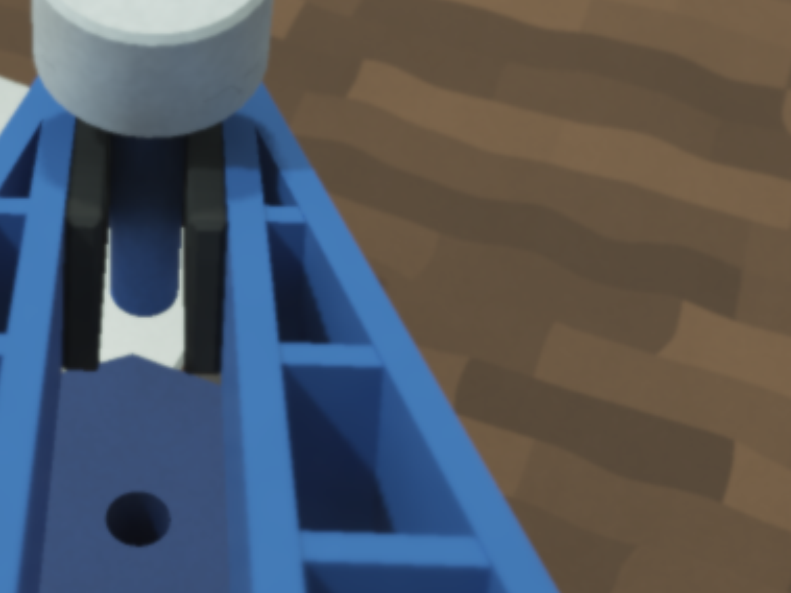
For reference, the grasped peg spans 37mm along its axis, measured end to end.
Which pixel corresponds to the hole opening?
(138,518)

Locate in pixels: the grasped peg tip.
(143,294)

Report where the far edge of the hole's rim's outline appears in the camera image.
(138,491)

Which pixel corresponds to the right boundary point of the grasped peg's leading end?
(168,295)

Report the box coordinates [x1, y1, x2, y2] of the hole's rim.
[105, 491, 170, 546]

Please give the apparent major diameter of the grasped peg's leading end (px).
49

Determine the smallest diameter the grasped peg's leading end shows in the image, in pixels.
40

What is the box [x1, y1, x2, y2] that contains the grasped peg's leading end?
[119, 274, 168, 315]

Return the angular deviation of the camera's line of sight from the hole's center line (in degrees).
35.4

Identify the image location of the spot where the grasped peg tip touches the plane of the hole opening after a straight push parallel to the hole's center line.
(136,526)

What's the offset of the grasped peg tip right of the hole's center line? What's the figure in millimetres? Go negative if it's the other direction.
0

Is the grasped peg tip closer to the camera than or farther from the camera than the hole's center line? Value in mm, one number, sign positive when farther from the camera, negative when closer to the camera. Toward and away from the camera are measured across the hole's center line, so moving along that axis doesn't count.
-1

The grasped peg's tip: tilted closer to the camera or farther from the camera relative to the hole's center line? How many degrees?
6.1° farther

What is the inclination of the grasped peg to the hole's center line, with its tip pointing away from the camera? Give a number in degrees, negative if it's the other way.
6.1

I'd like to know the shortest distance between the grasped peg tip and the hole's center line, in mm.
1
